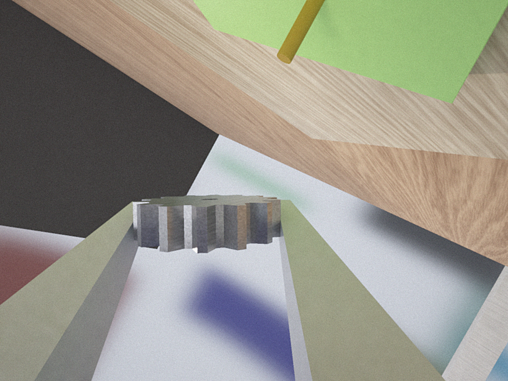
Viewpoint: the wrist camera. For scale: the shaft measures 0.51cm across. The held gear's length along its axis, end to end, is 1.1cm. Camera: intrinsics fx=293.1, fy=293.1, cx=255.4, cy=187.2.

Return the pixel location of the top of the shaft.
(283, 58)
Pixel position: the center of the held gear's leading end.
(209, 199)
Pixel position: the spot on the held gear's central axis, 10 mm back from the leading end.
(210, 230)
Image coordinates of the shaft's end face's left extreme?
(276, 54)
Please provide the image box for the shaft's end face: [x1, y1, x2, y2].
[276, 53, 290, 63]
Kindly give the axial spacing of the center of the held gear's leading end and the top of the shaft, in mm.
49.5 mm
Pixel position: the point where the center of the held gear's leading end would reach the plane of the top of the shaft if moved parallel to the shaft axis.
(285, 59)
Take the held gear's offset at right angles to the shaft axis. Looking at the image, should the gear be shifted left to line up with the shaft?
Yes
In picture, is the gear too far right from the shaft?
Yes
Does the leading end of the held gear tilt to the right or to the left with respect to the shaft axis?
Left
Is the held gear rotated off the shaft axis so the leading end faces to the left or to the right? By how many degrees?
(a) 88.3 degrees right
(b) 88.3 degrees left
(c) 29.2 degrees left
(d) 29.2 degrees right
c
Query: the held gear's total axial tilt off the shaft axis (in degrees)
29.3 degrees
